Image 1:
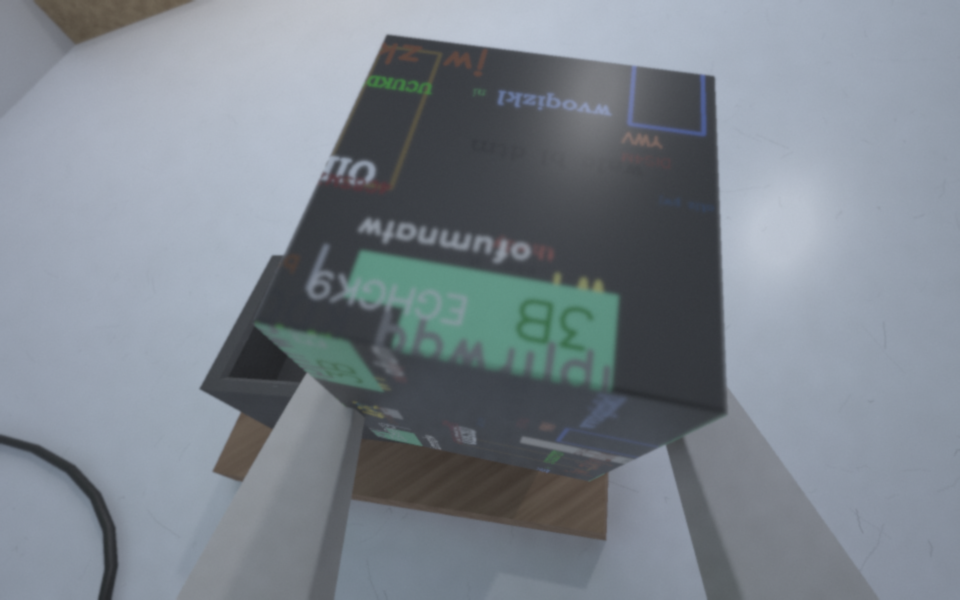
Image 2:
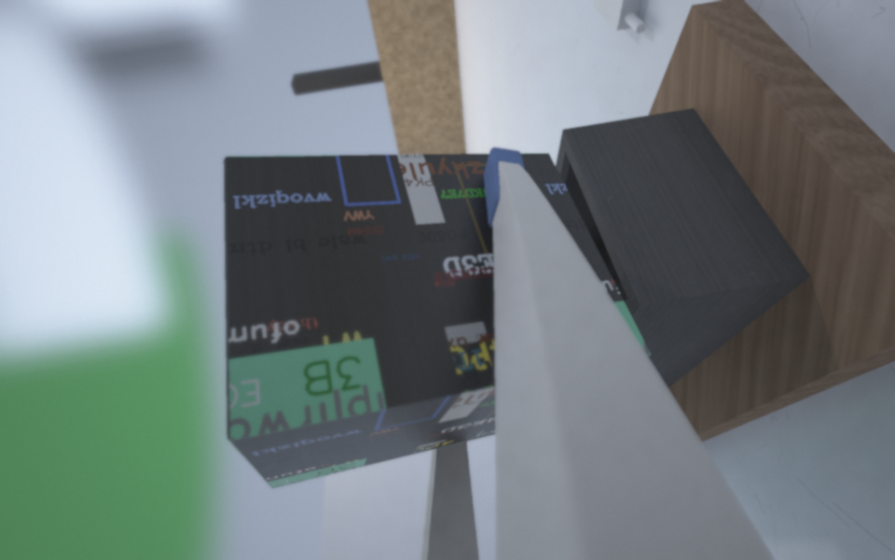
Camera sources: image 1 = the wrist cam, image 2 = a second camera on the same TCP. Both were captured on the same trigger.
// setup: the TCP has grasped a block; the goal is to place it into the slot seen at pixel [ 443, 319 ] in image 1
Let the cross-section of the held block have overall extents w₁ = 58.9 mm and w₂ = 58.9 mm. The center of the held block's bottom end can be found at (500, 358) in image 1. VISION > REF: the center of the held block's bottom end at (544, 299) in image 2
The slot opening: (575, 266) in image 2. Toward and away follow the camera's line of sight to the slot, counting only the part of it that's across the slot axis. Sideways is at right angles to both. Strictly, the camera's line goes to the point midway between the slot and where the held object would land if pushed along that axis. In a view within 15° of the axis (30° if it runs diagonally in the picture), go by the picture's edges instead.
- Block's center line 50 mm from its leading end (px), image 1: (508, 278)
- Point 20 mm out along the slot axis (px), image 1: (425, 291)
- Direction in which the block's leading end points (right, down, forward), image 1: [0.00, 0.45, 0.89]
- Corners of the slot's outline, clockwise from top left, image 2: (565, 159), (623, 296), (584, 362), (545, 248)
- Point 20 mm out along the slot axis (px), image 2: (526, 275)
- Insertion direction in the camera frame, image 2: [0.99, -0.17, 0.03]
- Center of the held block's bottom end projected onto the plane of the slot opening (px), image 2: (627, 284)
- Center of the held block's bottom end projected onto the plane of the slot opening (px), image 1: (518, 392)
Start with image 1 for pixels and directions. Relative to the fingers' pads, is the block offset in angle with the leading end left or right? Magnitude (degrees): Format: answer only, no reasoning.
0°
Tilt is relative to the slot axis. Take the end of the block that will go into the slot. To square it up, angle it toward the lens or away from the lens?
Toward the lens
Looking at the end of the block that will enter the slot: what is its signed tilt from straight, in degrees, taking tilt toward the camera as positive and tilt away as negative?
-15°
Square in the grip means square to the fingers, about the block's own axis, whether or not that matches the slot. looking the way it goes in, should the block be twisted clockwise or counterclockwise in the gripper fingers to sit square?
counterclockwise
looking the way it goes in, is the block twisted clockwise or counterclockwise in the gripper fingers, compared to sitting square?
clockwise
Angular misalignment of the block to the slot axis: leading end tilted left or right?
Left
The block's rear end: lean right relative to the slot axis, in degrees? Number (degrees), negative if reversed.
9
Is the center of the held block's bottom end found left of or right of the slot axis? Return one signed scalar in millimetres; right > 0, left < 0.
10.2
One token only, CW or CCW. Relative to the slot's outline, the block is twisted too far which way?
CW
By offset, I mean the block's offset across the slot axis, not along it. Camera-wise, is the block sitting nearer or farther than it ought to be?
nearer
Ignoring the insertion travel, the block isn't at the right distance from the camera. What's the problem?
It's too close to the camera.
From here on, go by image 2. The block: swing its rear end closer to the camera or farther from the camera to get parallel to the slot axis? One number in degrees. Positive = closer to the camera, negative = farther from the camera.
-18
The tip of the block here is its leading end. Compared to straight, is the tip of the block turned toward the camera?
No
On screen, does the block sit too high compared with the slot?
No
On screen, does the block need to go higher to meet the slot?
Yes
